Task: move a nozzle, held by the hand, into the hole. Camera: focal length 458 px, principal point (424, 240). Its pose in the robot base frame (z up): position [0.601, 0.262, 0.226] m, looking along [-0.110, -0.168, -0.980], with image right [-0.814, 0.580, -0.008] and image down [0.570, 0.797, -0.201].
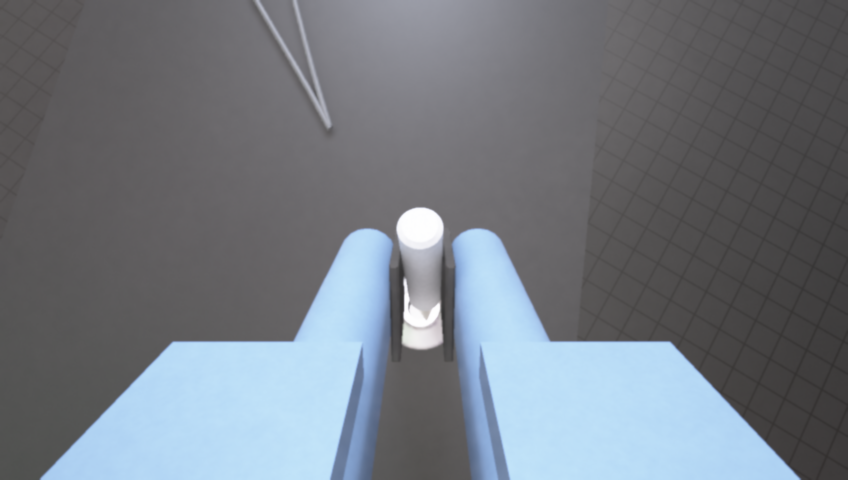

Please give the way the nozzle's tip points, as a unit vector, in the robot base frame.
[0.13, 0.21, -0.97]
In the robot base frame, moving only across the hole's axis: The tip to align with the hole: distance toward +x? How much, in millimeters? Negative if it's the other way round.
-0.7
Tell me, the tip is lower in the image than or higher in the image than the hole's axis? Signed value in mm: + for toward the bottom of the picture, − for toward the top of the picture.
4.1
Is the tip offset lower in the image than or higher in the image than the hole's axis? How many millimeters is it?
lower, 4.1 mm
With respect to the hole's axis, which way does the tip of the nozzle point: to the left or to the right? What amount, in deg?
right, 1°
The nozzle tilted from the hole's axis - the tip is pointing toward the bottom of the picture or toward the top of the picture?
down
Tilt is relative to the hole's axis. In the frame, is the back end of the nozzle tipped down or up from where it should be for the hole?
up
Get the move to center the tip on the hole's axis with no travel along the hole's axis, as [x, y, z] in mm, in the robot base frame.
[-0.7, -4.6, 0.0]
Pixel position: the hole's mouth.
(420, 306)
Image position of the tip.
(426, 318)
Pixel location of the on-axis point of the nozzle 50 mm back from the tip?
(421, 248)
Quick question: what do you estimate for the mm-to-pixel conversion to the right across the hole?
3.1
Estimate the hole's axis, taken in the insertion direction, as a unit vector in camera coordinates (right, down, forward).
[0.01, 0.20, 0.98]
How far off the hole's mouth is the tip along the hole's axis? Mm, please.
Unclear from nearly end-on: roughly 3 to 19 mm. A look from the side would settle it.
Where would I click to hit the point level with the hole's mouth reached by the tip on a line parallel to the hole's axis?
(426, 319)
